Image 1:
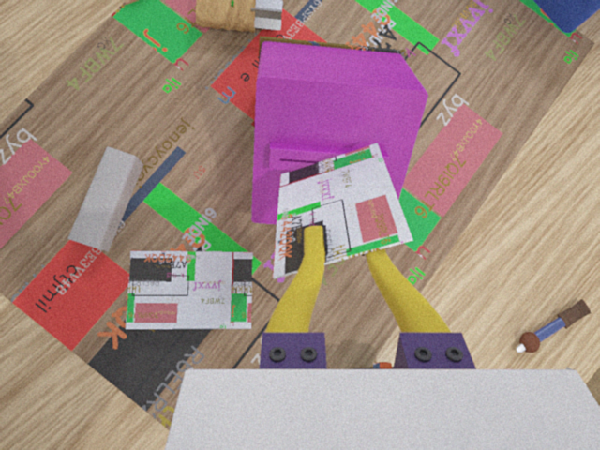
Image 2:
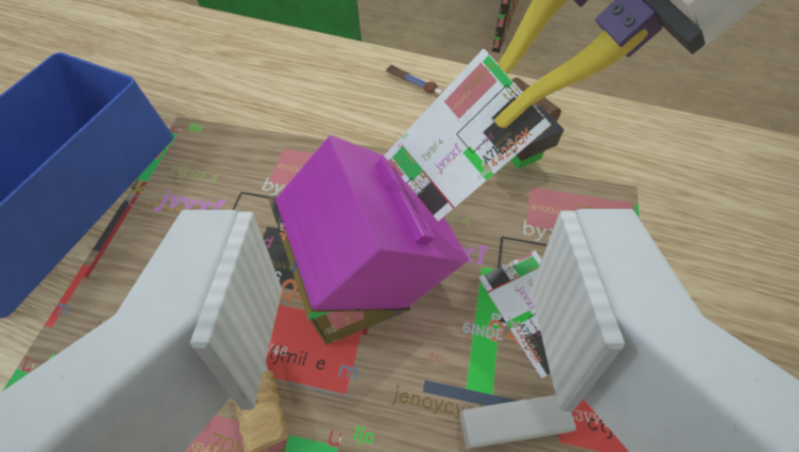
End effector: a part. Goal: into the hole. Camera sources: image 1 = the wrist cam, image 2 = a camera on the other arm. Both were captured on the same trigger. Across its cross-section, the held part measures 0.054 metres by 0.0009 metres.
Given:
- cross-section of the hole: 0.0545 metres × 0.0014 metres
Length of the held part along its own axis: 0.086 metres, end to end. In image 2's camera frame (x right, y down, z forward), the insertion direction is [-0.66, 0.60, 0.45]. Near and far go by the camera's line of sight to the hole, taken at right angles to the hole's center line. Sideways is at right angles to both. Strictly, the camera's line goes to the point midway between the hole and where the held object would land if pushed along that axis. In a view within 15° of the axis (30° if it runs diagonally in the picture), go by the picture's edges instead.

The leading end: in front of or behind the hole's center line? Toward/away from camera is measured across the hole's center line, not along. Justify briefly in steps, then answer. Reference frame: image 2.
Image 2: leading end at (411, 188), hole at (408, 195)
Image 1: leading end at (328, 159), hole at (328, 163)
Let g be the gap along the axis, d the offset away from image 2's camera, and s the offset downward in image 2
s ≈ -2.2 mm
In image 2 it looks 4.5 mm out along the axis: 0.92 g + 0.39 d = 4.5
In image 1 it looks -1.9 mm out along the axis: 0.5 g + 0.82 d + 0.27 s = -1.9
Solving: g = 7.5 mm, d = -6.2 mm
Answer: In front

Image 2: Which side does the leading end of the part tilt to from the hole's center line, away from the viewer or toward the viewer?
Away

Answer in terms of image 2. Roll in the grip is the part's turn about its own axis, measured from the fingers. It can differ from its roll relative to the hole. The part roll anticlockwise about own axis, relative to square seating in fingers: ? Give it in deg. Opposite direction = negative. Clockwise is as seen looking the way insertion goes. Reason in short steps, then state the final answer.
Across its leading end, its midline runs from (385, 157) to (436, 219)
Square in the fingers, that would run from (393, 157) to (429, 221)
So it's rolled about 20° anticlockwise
Answer: +20

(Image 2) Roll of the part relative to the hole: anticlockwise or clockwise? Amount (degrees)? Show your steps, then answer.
Across its leading end, its midline runs from (385, 157) to (436, 219)
Matched to the hole, that would run from (396, 158) to (427, 221)
So it's rolled about 25° anticlockwise
Answer: Anticlockwise, 25°

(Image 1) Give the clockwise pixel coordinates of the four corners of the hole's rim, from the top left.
(281, 158), (375, 165), (374, 167), (281, 161)

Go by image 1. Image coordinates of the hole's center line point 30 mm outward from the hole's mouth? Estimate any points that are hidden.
(333, 193)

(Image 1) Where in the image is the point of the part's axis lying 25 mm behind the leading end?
(331, 181)

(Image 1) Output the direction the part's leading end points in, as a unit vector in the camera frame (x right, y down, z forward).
[0.00, -0.56, 0.83]

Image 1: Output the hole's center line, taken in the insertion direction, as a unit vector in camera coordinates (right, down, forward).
[-0.03, -0.61, 0.79]

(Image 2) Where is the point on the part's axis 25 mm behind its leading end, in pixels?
(438, 162)

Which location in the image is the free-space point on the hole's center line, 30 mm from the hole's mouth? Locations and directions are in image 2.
(440, 165)

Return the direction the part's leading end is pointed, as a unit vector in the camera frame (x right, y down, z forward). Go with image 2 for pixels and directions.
[-0.63, 0.58, 0.52]

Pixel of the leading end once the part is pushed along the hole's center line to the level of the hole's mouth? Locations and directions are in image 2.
(403, 195)

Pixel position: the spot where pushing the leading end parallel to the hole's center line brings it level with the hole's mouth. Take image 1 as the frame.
(327, 152)
